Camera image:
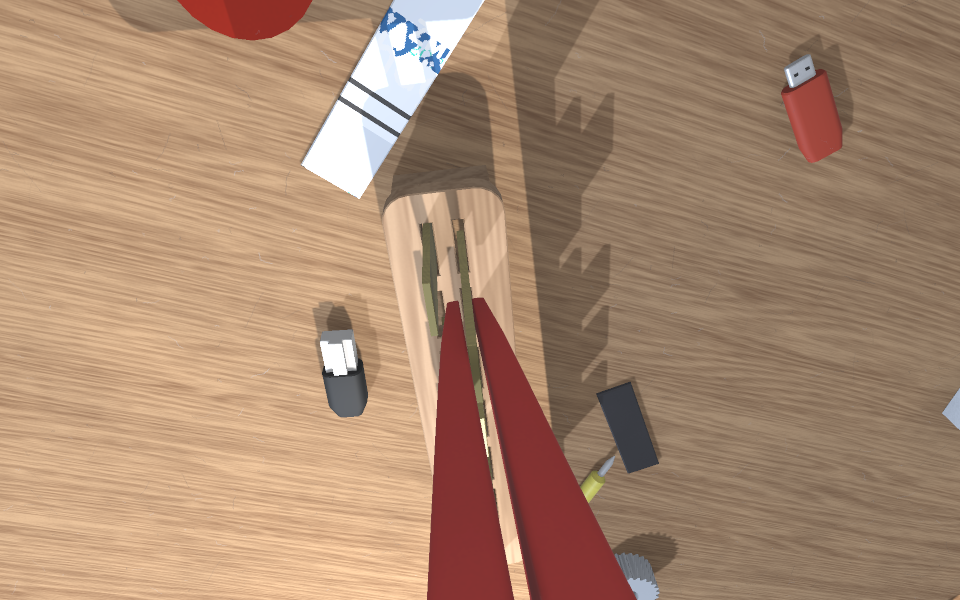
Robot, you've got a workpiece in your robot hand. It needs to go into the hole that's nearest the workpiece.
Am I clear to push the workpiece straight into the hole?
Yes. It's lined up and straight, so guide it straight in.
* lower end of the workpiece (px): [462, 255]
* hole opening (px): [460, 246]
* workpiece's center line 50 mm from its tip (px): [473, 353]
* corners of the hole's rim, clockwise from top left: [451, 220], [463, 219], [469, 271], [458, 272]
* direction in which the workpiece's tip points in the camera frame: [-0.07, -0.53, 0.84]
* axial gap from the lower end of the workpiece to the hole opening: 6.1 mm
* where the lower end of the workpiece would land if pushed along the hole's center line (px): [461, 246]
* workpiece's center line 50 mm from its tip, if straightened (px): [473, 353]
